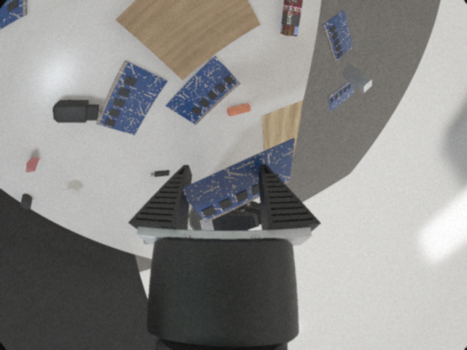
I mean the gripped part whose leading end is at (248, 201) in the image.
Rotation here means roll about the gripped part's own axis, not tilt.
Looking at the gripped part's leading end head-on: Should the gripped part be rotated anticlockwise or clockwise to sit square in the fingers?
anticlockwise
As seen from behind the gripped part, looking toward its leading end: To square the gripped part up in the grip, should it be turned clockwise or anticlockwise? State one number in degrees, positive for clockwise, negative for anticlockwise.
24
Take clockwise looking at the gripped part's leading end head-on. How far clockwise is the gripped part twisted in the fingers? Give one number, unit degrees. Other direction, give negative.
24
